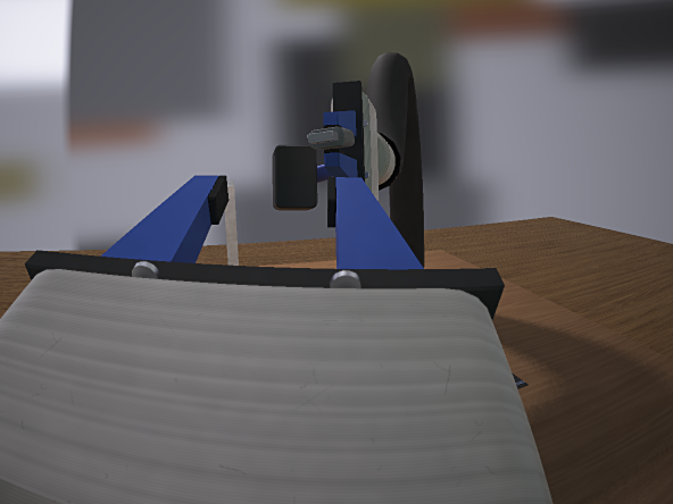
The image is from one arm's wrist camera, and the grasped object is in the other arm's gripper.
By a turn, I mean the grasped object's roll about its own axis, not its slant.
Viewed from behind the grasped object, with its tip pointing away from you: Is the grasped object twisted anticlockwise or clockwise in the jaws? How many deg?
Clockwise, 5.6°
